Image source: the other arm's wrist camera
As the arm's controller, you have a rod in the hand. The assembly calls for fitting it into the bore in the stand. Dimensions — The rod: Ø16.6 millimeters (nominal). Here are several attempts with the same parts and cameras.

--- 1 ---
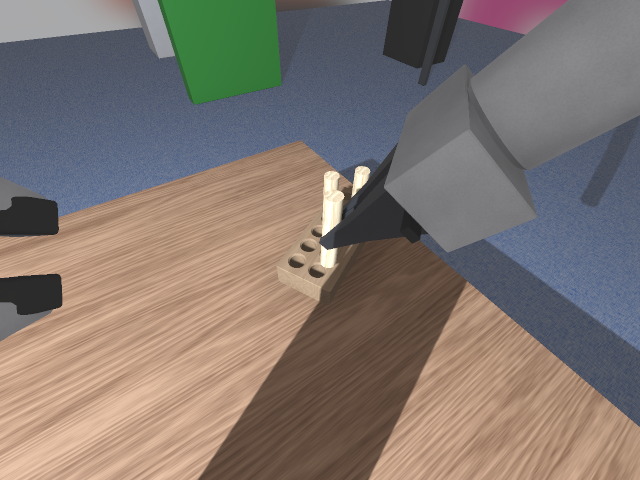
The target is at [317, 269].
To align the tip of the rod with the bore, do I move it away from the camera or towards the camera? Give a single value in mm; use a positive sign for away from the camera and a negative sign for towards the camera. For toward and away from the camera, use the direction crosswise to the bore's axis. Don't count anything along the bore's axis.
-3.5
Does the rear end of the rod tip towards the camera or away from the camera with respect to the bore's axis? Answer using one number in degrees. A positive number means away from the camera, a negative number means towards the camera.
+3
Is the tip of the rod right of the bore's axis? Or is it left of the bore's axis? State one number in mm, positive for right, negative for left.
+10.7

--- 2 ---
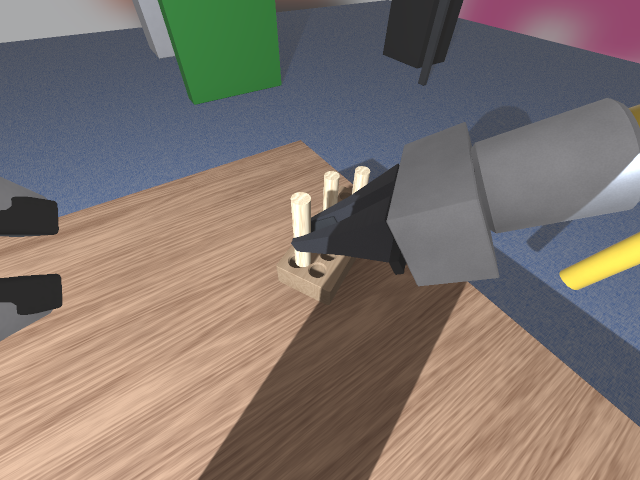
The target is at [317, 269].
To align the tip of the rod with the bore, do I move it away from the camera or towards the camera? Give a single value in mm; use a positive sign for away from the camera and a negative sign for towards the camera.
-5.9
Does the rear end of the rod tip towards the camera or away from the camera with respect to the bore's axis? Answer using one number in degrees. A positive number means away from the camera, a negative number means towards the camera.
0
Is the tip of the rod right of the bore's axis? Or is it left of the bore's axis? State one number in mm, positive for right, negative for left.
-15.1

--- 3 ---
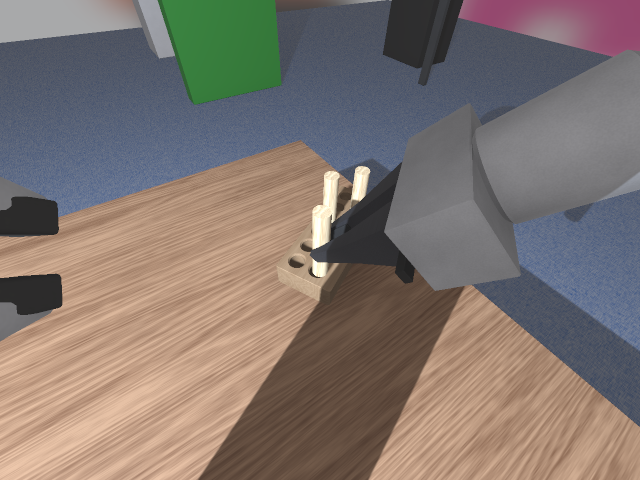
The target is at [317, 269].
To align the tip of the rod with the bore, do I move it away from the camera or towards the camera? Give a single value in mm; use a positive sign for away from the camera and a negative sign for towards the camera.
+0.8
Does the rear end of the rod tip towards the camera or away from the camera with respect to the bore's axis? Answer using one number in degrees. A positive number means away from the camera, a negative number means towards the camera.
0
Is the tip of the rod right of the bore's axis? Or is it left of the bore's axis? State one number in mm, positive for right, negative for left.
+2.7

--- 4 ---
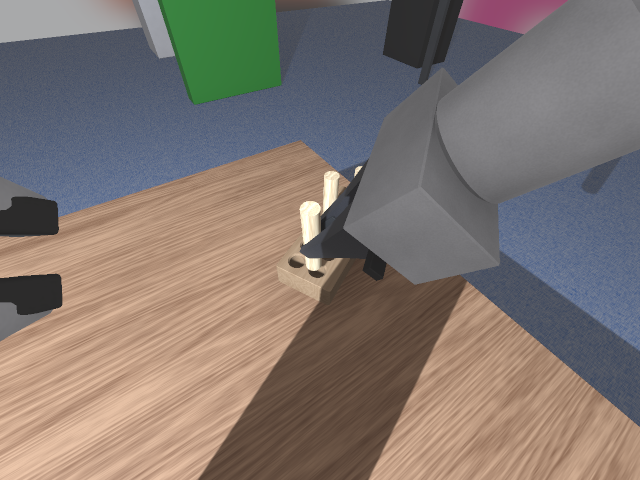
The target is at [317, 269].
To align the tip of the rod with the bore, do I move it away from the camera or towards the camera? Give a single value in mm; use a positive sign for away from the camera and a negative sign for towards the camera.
-1.2
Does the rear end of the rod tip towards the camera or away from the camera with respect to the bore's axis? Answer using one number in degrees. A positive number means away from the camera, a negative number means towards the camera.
-5
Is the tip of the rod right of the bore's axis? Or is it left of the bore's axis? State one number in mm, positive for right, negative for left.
-4.1

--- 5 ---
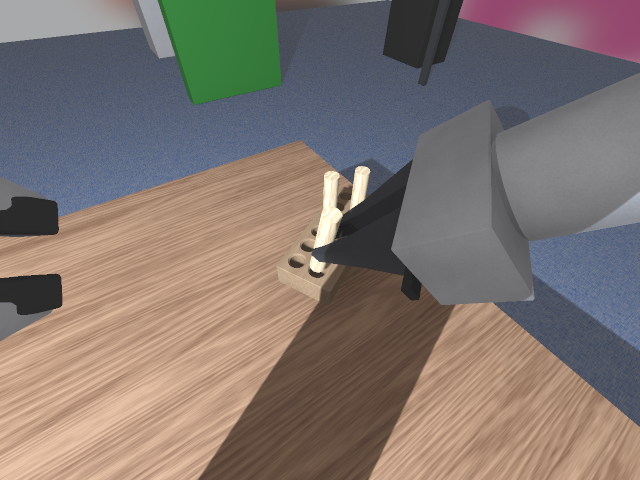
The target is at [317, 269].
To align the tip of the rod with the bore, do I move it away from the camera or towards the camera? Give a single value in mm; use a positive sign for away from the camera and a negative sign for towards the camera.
-0.1
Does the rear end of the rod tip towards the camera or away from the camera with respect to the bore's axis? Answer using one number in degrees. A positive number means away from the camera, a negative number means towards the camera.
-8
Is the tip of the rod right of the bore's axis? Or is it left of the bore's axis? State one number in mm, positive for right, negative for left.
-0.1

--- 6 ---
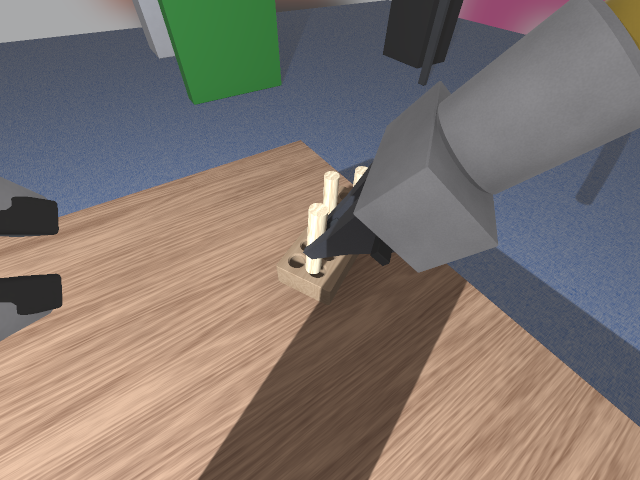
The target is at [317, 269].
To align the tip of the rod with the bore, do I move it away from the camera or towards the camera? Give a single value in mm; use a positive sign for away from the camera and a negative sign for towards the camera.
-2.5
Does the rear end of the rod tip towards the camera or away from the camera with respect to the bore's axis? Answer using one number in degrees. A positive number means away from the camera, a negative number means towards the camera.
-1
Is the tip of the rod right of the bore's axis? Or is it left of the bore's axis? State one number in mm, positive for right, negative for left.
-4.6

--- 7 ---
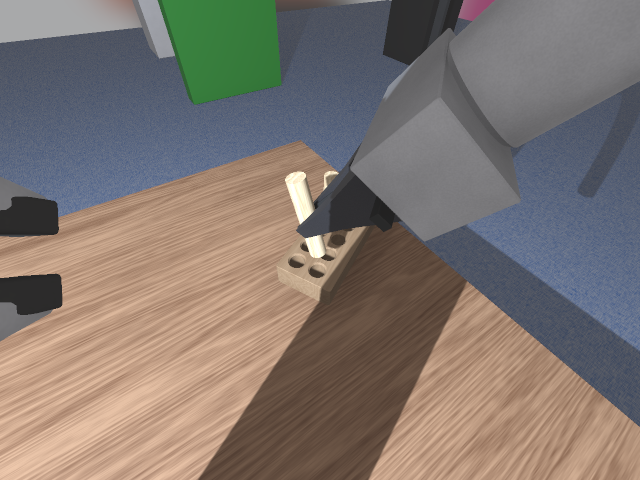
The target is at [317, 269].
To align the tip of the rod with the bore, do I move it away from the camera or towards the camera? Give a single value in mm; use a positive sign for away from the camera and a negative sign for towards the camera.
0.0
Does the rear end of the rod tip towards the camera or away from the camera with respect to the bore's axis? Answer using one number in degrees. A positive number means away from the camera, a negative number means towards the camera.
+4
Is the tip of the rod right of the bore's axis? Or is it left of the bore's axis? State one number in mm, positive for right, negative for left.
0.0

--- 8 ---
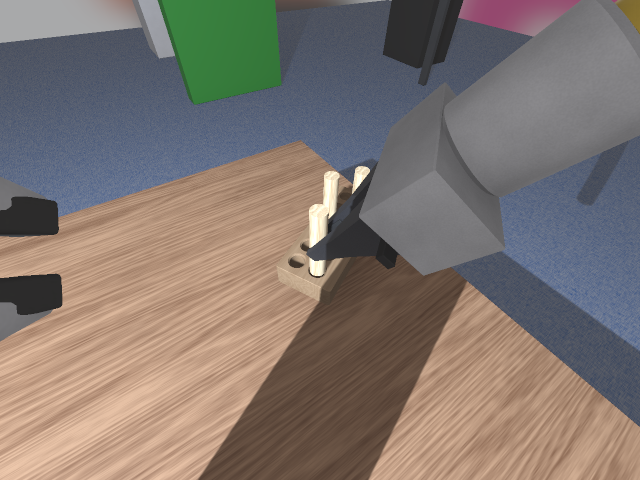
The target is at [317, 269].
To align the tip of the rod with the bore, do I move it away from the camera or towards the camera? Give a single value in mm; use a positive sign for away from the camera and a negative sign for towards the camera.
0.0
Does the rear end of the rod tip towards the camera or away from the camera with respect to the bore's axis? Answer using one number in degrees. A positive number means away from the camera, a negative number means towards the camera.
0
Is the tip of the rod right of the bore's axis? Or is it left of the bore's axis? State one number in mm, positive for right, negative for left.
0.0
